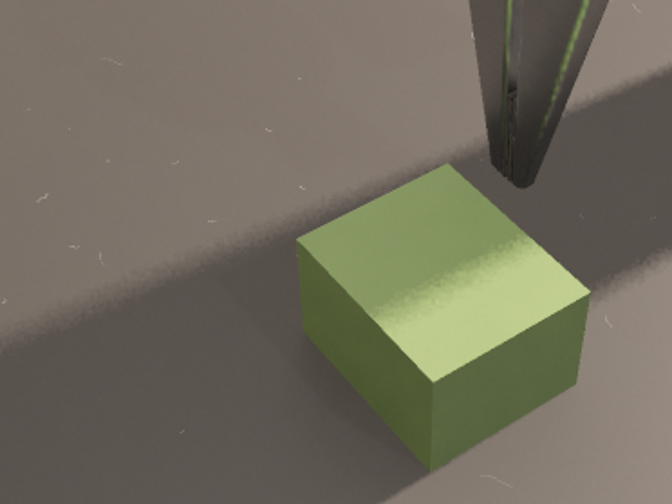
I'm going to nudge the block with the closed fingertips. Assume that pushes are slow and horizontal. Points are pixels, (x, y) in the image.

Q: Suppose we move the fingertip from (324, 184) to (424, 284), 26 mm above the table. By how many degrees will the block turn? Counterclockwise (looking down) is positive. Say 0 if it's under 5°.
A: 0
